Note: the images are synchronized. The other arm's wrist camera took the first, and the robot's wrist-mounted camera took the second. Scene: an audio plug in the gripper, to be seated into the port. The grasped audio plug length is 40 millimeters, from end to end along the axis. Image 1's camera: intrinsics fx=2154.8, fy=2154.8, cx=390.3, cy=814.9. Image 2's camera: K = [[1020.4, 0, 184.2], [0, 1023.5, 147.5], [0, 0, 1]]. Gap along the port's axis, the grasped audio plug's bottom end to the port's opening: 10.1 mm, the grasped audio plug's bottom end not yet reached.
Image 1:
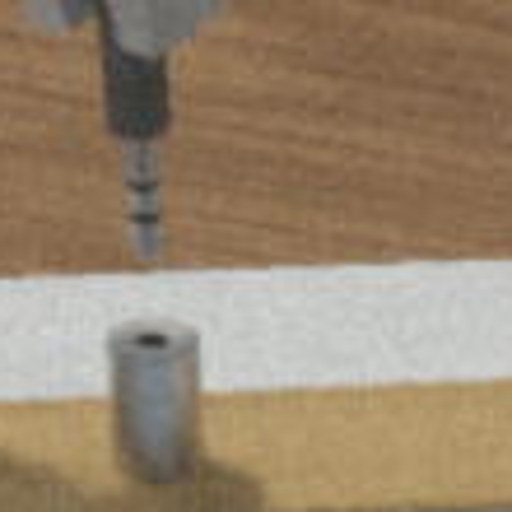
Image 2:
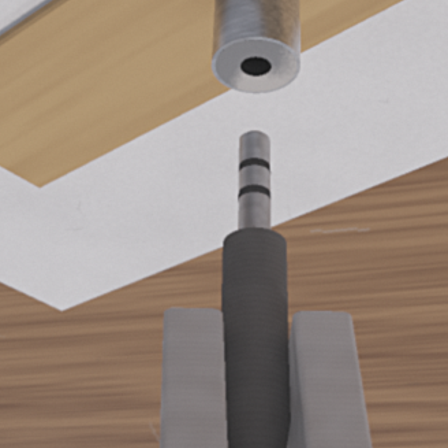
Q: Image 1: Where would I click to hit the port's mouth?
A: (153, 340)
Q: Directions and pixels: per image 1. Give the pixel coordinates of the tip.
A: (149, 254)
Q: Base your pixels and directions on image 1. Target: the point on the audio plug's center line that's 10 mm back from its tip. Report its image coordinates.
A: (142, 164)
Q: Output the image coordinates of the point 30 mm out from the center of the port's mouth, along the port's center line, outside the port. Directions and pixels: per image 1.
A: (141, 68)
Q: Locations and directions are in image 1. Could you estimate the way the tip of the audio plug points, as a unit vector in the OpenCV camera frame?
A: [0.00, 0.76, 0.65]
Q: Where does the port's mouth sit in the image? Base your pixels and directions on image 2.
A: (255, 66)
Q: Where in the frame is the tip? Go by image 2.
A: (254, 136)
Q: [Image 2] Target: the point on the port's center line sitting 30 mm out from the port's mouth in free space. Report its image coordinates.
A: (251, 298)
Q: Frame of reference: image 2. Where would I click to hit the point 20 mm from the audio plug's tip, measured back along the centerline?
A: (254, 295)
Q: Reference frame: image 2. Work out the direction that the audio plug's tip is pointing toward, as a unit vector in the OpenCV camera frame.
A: [0.04, -0.80, 0.60]
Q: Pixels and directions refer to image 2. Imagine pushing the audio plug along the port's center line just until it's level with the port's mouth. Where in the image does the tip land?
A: (255, 66)
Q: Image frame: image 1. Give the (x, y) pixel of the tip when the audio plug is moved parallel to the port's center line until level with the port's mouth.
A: (153, 340)
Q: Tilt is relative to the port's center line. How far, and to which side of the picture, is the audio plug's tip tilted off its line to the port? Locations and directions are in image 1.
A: 2° to the right
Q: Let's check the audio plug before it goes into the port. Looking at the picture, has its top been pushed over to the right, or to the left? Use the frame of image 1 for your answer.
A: Left
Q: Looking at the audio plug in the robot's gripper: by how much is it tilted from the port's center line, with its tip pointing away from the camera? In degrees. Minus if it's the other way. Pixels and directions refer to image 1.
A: 1
